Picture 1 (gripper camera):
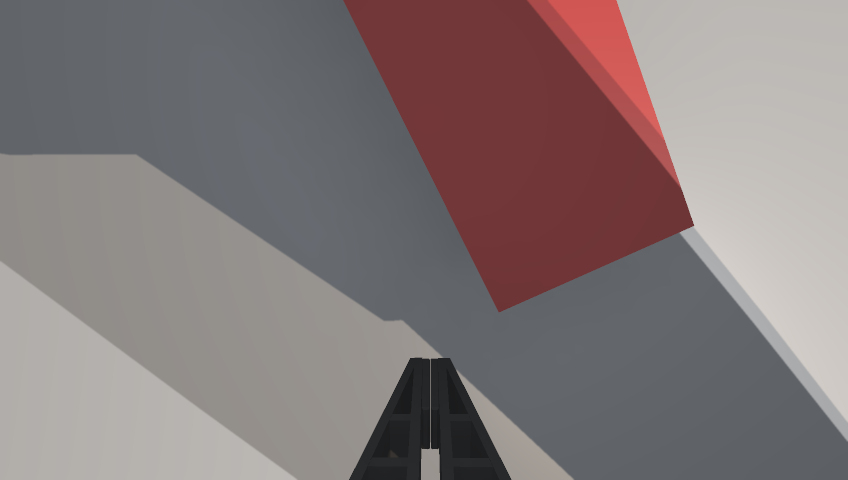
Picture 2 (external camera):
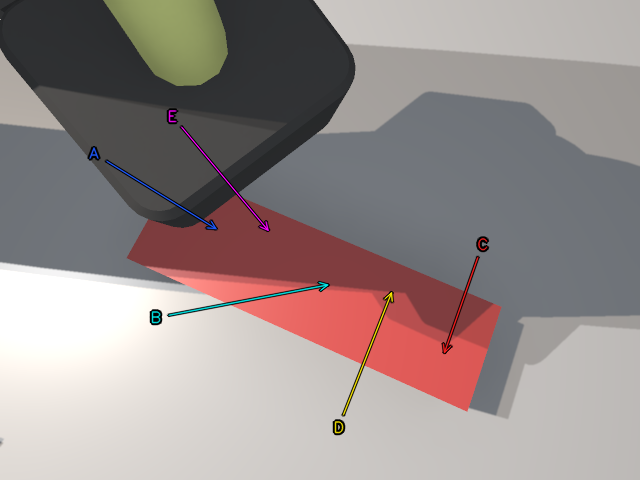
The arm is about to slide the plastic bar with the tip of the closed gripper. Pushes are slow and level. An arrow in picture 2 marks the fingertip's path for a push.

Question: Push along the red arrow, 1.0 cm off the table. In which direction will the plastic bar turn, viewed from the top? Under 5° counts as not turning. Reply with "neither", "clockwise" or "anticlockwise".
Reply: clockwise
